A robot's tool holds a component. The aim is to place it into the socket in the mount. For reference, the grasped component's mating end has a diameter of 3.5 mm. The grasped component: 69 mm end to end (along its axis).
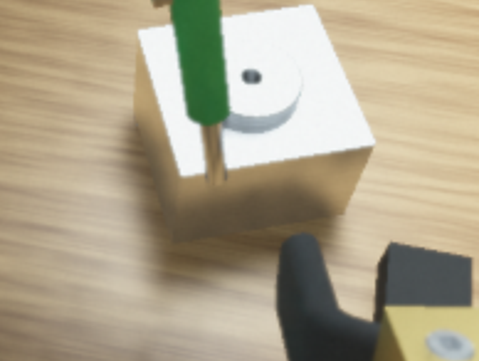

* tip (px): [216, 177]
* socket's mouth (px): [251, 76]
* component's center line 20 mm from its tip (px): [204, 80]
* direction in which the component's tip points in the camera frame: [0.20, 0.67, 0.72]
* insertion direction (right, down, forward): [0.01, 0.54, 0.84]
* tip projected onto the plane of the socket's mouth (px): [215, 182]
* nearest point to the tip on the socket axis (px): [252, 71]
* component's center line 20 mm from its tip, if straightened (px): [233, 96]
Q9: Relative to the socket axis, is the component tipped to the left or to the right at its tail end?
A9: left
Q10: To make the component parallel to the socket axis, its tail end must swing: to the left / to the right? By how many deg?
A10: 13° right
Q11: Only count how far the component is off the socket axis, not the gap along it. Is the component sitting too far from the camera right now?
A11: No
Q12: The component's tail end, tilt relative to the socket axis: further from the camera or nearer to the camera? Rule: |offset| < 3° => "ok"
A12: further
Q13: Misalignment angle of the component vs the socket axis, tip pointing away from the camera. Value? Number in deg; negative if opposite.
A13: -7
